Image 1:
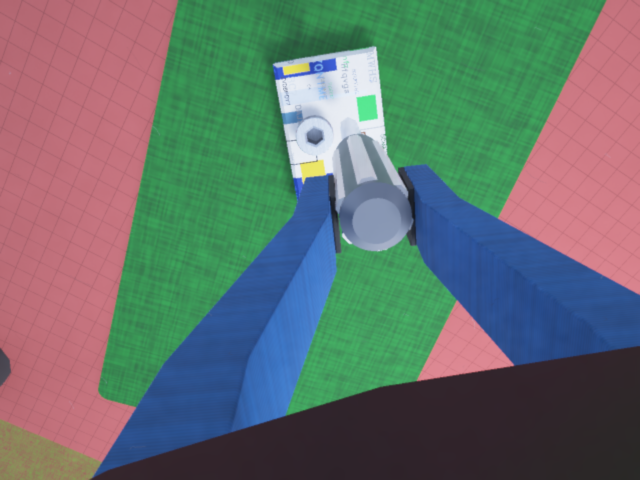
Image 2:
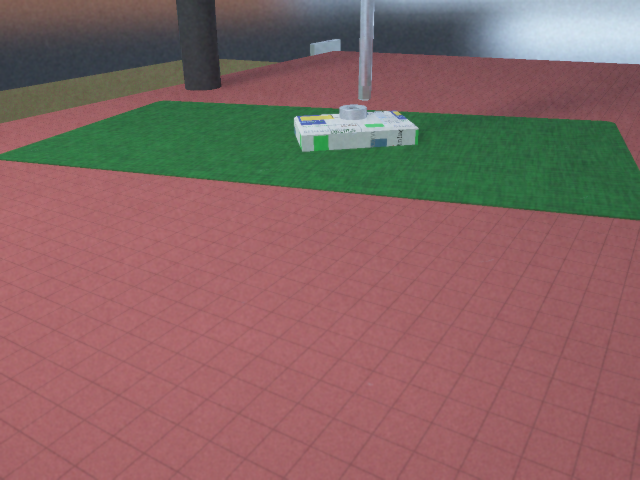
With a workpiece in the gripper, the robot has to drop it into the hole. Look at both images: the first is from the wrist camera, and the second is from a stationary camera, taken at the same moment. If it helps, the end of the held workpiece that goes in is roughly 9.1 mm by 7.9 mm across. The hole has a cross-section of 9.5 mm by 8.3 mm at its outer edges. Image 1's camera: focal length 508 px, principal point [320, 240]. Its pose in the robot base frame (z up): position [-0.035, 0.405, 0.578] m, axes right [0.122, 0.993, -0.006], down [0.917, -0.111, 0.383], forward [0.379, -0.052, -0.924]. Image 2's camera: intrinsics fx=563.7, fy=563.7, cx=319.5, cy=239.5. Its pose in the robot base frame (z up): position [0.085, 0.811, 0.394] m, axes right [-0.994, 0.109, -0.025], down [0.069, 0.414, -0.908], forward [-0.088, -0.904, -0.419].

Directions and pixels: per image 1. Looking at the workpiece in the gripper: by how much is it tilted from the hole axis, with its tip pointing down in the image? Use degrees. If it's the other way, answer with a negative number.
+1

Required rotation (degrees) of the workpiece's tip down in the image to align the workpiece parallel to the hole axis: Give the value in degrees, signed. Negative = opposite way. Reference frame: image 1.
-1

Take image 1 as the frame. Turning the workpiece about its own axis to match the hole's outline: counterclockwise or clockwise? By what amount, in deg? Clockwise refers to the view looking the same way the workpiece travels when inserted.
counterclockwise, 2°

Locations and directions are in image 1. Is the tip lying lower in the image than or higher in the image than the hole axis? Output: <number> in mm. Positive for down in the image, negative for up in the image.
-7

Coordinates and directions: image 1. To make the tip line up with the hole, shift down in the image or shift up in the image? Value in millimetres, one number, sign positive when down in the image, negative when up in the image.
+7
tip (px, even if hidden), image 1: [348, 125]
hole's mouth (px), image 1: [314, 136]
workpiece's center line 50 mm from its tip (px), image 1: [353, 143]
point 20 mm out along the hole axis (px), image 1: [314, 144]
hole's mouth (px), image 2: [353, 107]
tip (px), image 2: [364, 99]
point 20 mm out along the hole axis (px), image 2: [353, 79]
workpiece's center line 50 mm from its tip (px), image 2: [366, 23]
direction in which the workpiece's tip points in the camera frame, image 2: [0.00, 0.91, 0.42]
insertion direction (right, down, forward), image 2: [0.03, 0.91, 0.42]
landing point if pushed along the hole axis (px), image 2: [364, 112]
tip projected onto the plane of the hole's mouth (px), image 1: [347, 122]

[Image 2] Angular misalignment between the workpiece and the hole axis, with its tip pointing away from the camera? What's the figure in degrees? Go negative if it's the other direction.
0
